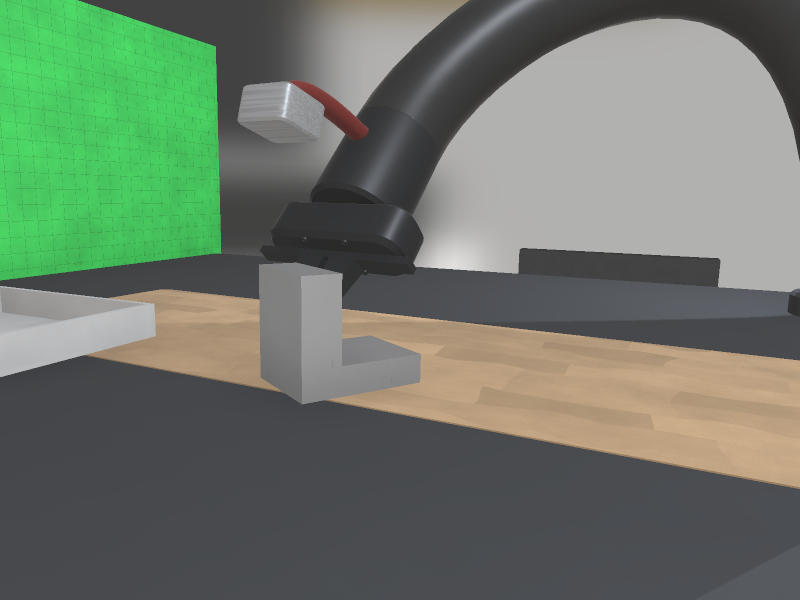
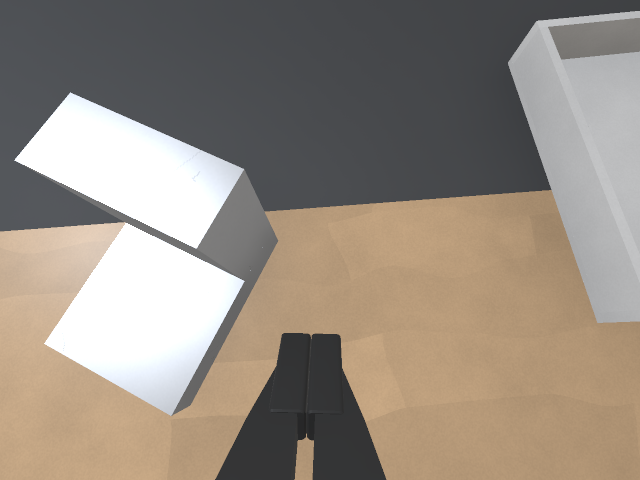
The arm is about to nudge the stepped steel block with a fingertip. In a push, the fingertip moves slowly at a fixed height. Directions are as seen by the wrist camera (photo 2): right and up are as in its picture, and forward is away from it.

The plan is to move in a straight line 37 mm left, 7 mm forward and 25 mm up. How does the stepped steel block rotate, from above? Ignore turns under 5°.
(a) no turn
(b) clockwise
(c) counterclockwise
a
